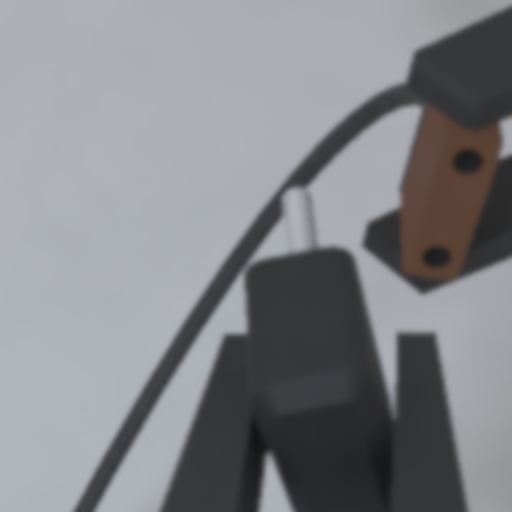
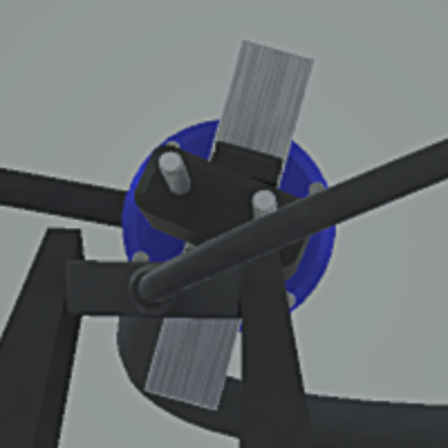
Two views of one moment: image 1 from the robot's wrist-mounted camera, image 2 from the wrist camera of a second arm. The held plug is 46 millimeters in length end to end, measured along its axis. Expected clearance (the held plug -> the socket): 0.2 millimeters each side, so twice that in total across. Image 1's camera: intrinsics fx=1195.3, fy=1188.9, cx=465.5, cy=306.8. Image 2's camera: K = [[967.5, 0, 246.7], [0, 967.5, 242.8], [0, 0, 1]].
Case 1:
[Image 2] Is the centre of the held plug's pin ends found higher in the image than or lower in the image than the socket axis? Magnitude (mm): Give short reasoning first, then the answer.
Tip at (217, 181), socket at (165, 290)
Gap along the axis ≈ 2.3 mm
Pushed straight in, it lands at (216, 180)
Its miss has a component of 110.6 px toward the top of the picture
Scale that way ≈ 5.48 px/mm
Offset = 110.6 / 5.48 = 20.2 mm
Final answer: higher, 20.2 mm
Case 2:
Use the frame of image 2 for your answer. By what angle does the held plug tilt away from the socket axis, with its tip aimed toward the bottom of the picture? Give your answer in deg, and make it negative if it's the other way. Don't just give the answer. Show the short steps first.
Tip at (217, 181)
30 mm back along its center line: (225, 213)
If it were straight, that would be at (220, 198)
The difference has a component of 15.1 px toward the bottom of the picture
At about 4.61 px/mm, that's 15.1 / 4.61 = 3.3 mm
Its rear end leans asin(3.3 / 30) = 6° that way, so its tip points toward the top of the picture
Final answer: -6
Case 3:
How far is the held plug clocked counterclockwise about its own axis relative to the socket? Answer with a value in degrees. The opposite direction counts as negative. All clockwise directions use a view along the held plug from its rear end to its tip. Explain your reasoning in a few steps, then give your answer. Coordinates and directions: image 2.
Across its tip, its midline runs from (160, 158) to (274, 205)
Matched to the socket, that would run from (154, 180) to (279, 182)
So it's rolled about 22° counterclockwise
Final answer: 22
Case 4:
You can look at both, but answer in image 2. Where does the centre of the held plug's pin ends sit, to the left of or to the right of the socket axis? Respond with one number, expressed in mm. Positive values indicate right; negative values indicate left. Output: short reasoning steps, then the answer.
Tip at (217, 181), socket at (165, 290)
Gap along the axis ≈ 2.3 mm
Pushed straight in, it lands at (216, 180)
Its miss has a component of 50.8 px right
Scale that way ≈ 5.49 px/mm
Offset = 50.8 / 5.49 = 9.3 mm
Final answer: 9.3
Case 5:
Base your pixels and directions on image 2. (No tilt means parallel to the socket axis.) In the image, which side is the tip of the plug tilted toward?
Left
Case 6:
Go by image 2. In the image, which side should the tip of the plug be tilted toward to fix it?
Right
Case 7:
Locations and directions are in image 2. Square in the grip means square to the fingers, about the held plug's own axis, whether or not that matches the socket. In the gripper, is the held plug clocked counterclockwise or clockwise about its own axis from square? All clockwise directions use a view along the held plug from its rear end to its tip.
counterclockwise
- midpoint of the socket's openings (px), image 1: (451, 211)
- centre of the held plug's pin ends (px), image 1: (310, 242)
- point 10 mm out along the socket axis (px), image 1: (456, 252)
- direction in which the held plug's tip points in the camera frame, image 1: [-0.17, -0.71, 0.68]
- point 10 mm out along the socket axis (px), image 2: (169, 291)
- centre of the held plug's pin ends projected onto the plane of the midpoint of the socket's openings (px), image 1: (310, 233)
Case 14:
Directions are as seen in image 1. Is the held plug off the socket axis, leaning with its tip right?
no
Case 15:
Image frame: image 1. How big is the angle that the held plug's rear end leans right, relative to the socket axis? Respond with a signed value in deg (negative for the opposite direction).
5
